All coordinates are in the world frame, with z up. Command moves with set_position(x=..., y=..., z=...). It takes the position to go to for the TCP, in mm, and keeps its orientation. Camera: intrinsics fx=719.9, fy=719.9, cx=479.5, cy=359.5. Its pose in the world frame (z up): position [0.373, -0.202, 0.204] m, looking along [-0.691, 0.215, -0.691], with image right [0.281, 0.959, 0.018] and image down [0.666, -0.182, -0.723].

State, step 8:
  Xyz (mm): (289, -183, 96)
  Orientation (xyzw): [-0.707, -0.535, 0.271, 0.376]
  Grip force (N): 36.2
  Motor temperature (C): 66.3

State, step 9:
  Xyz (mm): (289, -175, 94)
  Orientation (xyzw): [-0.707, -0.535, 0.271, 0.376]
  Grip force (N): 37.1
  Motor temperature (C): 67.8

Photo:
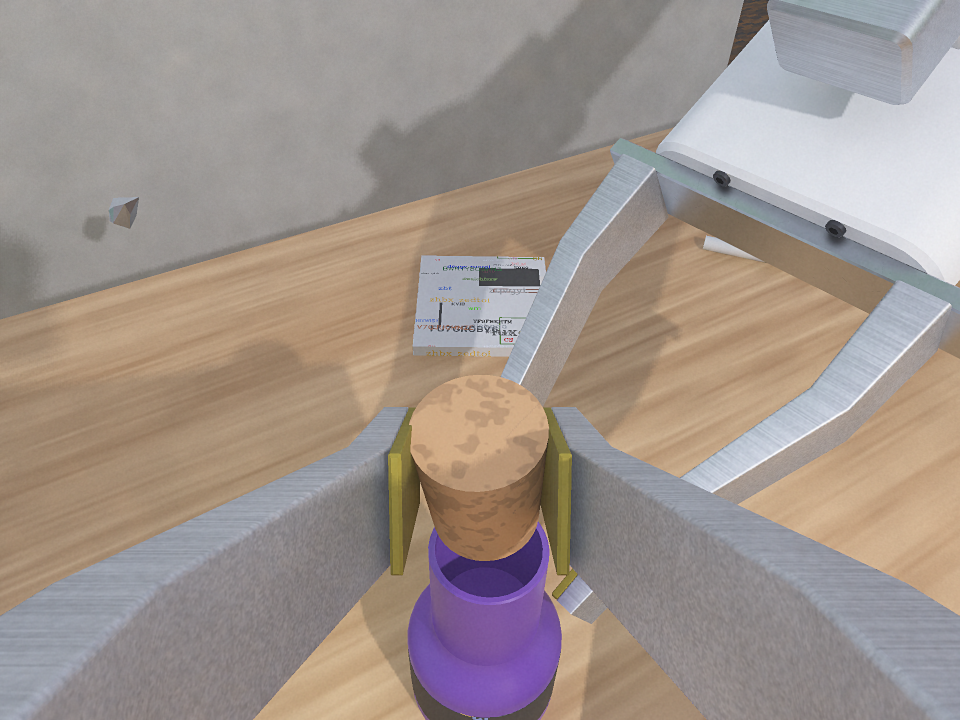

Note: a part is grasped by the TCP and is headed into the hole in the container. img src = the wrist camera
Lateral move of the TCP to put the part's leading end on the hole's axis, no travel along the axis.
set_position(x=287, y=-173, z=94)

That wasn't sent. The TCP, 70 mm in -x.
set_position(x=219, y=-175, z=94)

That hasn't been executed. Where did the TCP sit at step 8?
(289, -183, 96)
